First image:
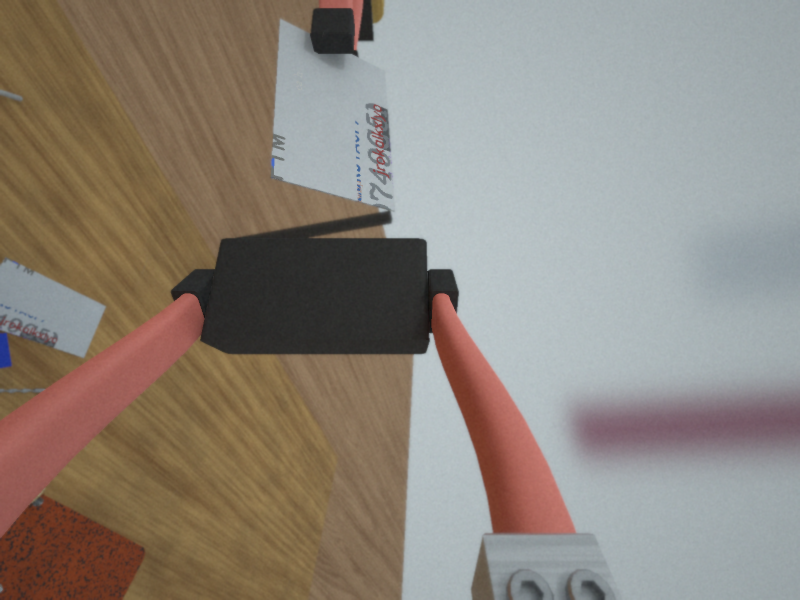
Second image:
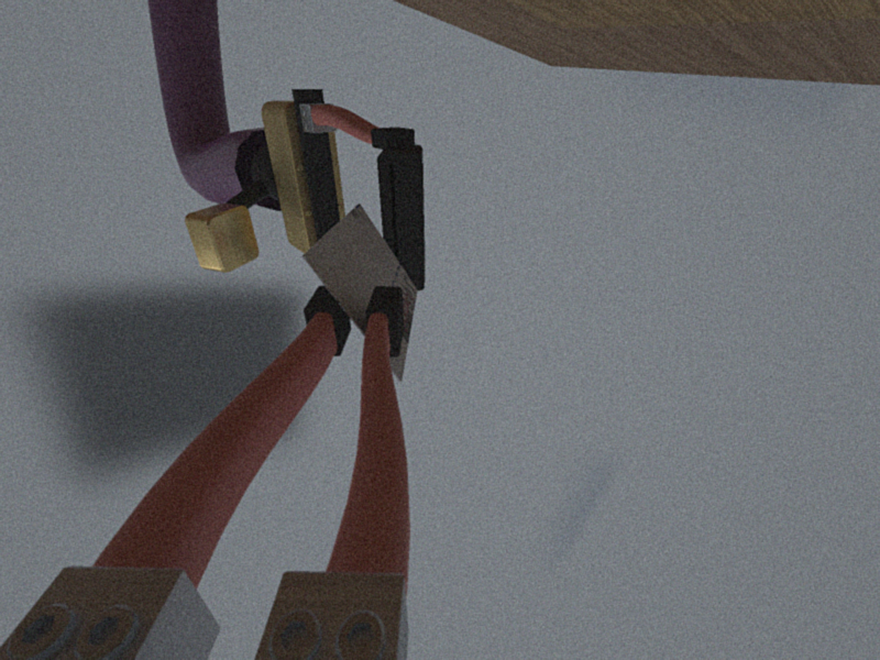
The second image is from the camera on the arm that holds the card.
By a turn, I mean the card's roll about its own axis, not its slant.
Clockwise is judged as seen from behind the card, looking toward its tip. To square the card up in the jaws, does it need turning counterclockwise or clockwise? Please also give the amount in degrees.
Clockwise, 31°

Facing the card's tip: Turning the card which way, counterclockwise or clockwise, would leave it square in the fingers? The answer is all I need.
Counterclockwise

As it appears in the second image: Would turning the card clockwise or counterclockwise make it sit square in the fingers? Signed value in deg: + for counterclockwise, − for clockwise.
-31

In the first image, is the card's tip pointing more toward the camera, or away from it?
Toward

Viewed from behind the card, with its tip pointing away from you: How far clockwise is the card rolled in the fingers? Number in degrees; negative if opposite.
-31
